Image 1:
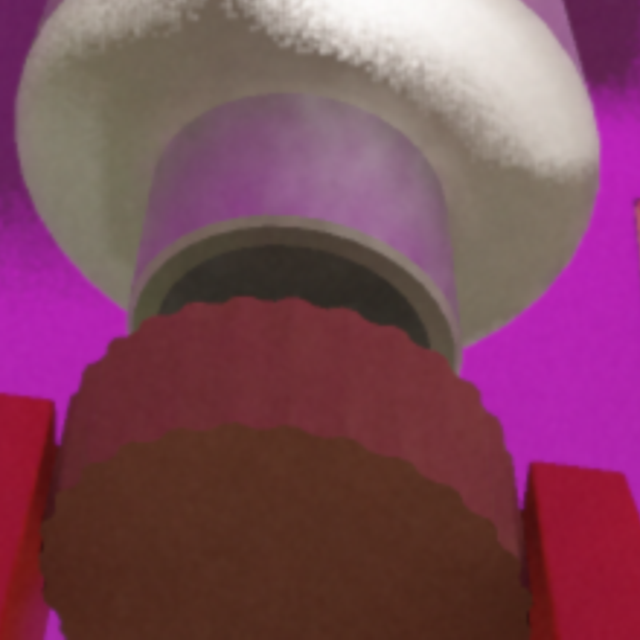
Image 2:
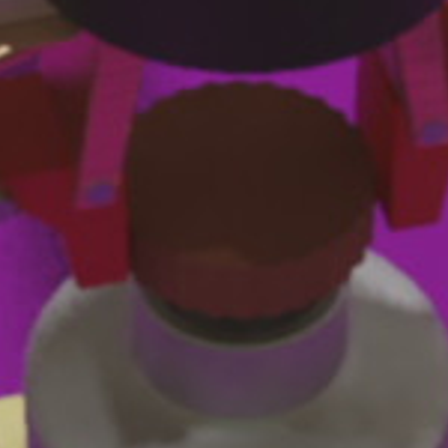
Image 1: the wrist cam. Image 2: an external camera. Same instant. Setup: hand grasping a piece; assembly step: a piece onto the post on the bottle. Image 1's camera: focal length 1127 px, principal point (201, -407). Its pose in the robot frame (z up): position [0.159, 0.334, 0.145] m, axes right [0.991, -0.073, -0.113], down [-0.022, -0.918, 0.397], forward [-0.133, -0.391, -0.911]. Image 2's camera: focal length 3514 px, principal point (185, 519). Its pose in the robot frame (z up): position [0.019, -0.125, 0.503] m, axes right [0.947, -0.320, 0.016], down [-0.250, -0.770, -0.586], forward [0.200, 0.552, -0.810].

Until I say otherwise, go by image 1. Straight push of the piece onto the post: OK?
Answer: Yes. It's lined up and straight, so slide it straight on.
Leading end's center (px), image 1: (284, 463)
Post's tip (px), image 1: (291, 349)
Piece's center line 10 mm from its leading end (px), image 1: (279, 584)
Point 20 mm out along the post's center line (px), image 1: (282, 568)
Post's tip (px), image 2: (240, 268)
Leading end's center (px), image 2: (240, 221)
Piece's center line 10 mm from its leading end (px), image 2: (241, 176)
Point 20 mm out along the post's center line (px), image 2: (241, 179)
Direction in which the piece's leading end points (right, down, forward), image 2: [0.01, 0.64, 0.76]
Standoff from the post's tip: 11 mm
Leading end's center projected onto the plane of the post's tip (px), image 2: (240, 270)
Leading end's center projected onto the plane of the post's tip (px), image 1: (289, 351)
